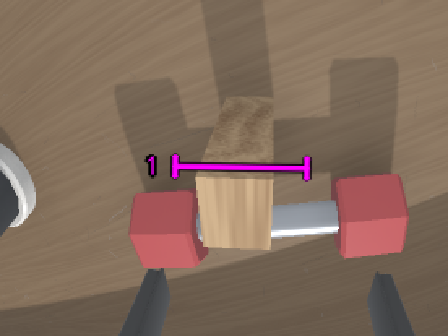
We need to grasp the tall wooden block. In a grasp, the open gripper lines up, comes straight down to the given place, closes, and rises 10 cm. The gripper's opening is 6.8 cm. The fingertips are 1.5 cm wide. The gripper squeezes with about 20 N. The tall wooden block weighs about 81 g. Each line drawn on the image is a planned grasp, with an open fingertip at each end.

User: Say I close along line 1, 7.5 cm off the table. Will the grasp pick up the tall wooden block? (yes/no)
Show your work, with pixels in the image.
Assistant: Open fingertips: (175, 166) and (306, 168)
Way in: clear.
The fingers overlap it by 3.2 cm from their tips.
Width at the pads: 3.2 cm
Once gripped, the pads press on it head-on.
Weight: about 81 g
Center of mass: (244, 158), 0.7 cm horizontally from the middle of where it's gripped
The pads can hold that.
Answer: yes
